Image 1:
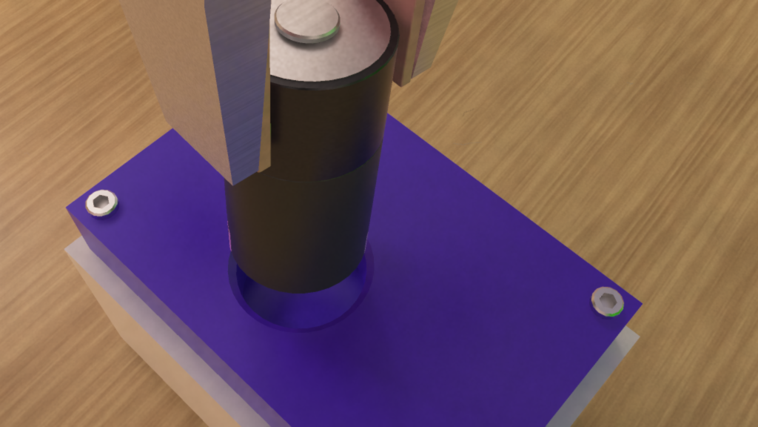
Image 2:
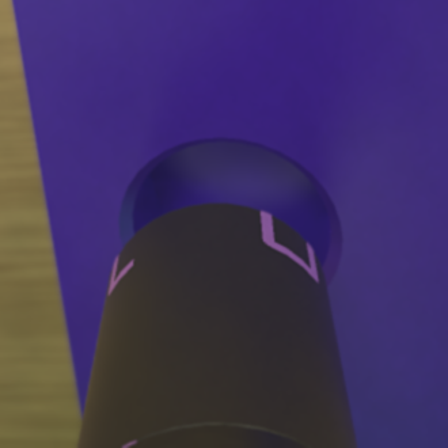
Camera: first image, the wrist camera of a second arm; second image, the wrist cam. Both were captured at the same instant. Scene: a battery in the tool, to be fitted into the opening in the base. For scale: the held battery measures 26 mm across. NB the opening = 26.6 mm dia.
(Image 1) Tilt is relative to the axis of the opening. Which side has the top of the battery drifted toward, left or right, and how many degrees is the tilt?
Right, 4°

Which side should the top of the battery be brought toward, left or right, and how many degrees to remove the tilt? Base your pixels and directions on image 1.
Left, 4°

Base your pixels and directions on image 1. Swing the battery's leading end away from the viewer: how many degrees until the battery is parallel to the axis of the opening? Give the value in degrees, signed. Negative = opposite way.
7

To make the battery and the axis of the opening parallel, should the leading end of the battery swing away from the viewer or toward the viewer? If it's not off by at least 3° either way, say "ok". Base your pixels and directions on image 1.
away

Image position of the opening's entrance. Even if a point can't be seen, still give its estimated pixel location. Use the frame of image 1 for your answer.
[301, 264]

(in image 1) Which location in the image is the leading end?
[298, 236]

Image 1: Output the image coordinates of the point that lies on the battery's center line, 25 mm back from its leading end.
[302, 146]

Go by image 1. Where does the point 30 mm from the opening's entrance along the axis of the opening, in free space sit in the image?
[294, 184]

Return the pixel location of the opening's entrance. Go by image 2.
[228, 236]

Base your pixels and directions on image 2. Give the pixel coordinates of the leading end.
[217, 297]

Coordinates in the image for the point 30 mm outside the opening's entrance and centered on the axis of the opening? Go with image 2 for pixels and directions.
[192, 431]

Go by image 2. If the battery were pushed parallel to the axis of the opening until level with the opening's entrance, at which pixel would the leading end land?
[228, 235]

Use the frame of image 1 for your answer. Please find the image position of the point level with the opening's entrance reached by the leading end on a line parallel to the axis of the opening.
[300, 263]
